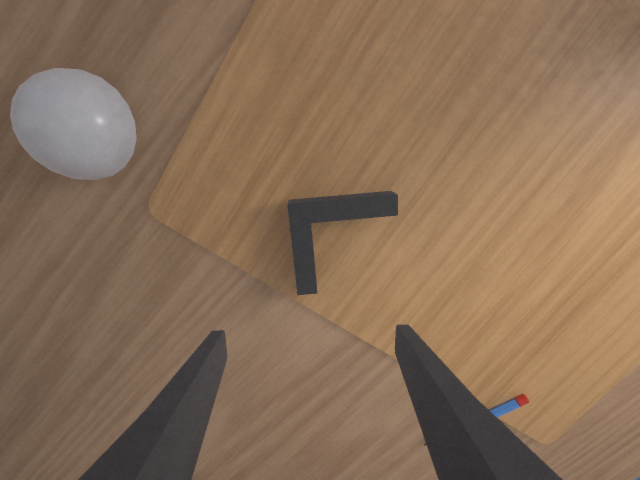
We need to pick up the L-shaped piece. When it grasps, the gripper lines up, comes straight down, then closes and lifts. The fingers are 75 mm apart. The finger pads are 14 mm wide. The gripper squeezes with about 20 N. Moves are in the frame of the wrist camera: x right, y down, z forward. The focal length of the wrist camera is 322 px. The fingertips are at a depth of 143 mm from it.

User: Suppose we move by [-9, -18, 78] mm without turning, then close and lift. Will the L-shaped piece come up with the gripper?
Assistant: No

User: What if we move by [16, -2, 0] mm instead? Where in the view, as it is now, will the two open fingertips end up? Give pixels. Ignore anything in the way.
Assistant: [263, 339] and [431, 333]

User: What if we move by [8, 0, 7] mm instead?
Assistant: [248, 338] and [409, 333]

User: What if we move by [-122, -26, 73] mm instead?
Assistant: [75, 268] and [188, 265]

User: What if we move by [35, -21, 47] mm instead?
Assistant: [309, 281] and [436, 277]

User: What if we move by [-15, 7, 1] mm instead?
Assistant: [193, 357] and [360, 352]

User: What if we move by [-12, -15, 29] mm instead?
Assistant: [218, 296] and [359, 292]

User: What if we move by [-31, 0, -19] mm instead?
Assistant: [130, 359] and [327, 352]
